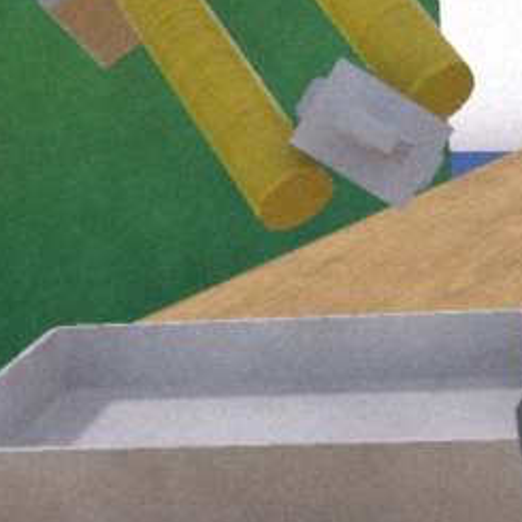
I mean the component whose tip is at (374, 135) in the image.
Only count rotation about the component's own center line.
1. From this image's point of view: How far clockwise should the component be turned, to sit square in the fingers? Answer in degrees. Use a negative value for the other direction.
22.9
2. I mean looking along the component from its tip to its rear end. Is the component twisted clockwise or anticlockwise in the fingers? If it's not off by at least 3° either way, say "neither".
anticlockwise
